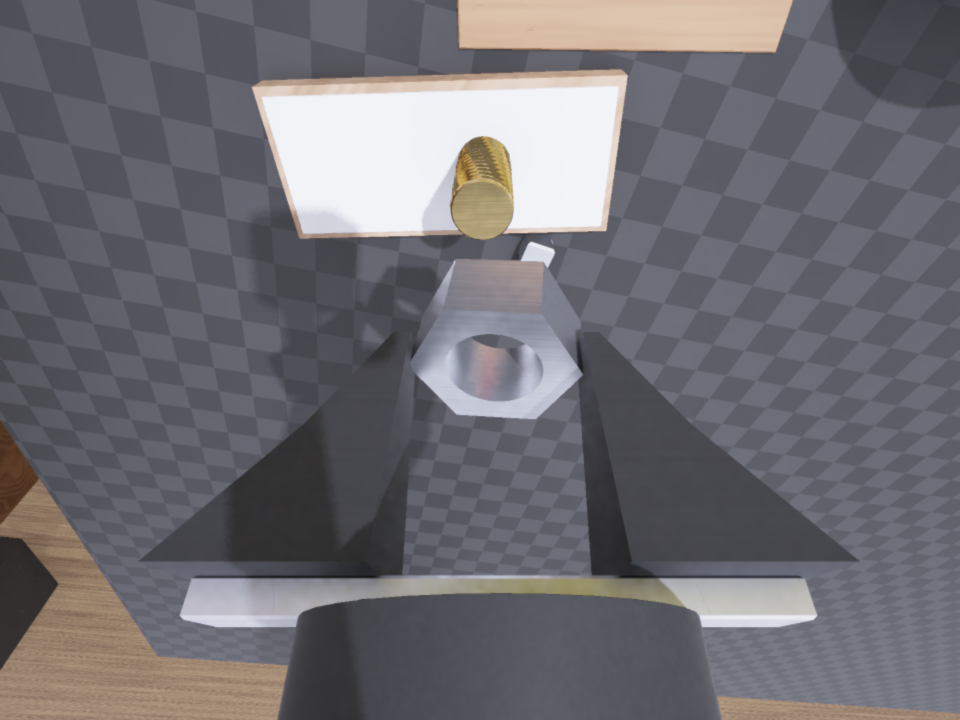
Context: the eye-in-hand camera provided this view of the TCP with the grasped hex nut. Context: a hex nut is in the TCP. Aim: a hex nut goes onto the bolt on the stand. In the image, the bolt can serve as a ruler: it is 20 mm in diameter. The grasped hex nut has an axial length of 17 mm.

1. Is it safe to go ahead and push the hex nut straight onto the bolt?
Not yet. Tilt the hex nut's rear end 6° to the right and 5° nearer to the camera, pivoting on its leading end. Shift the hex nut 0.0051 m to the left and 0.0052 m nearer to the camera. Then push it straight on.
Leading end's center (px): (500, 317)
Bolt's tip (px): (482, 211)
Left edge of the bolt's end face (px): (452, 211)
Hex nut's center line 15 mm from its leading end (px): (494, 363)
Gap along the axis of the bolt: 0.0470 m
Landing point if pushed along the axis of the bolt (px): (498, 227)
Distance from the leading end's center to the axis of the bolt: 0.0072 m
